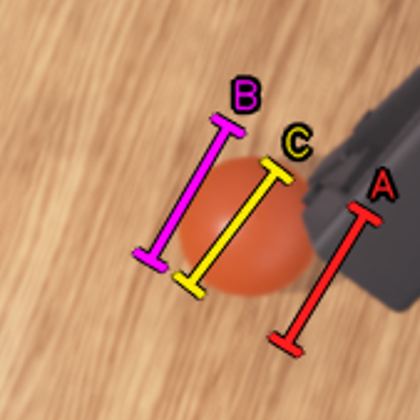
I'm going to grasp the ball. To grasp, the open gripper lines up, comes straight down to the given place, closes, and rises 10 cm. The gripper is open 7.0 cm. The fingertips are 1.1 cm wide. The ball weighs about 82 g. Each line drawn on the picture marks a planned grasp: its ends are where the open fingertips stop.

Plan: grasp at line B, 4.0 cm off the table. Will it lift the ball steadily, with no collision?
No.
